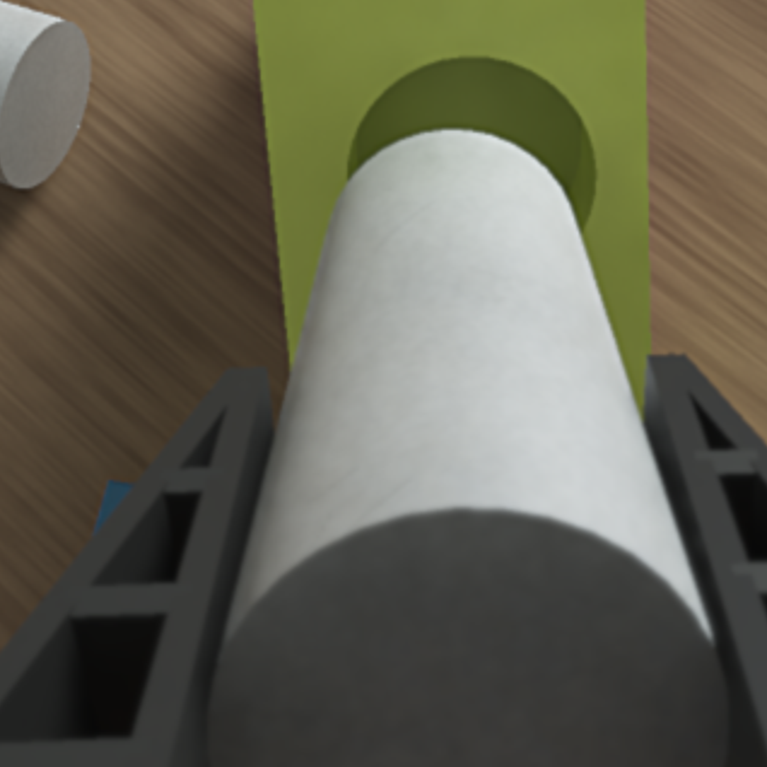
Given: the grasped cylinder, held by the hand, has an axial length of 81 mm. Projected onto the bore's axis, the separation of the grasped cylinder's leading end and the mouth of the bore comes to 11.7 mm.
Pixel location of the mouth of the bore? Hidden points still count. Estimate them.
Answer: (471, 180)
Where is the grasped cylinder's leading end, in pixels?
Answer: (452, 253)
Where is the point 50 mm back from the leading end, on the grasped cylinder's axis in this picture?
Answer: (459, 465)
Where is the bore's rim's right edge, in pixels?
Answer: (596, 173)
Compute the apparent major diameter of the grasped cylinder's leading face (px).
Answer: 252 px
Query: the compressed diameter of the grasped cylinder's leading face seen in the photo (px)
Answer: 237 px
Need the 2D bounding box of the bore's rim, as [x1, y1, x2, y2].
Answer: [346, 56, 595, 297]
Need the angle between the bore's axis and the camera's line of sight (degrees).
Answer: 16°
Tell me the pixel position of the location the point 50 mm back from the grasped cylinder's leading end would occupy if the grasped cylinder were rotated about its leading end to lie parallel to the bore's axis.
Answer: (457, 462)
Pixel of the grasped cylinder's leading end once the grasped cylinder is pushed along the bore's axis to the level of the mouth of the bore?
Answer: (451, 222)
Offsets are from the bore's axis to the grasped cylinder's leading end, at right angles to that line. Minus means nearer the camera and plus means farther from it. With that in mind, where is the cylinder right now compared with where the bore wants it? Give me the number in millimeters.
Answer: +5.1 mm
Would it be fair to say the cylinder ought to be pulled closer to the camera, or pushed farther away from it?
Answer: pulled
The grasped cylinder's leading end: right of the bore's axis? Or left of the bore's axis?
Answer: Left
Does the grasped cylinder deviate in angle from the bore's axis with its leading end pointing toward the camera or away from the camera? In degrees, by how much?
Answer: 0°
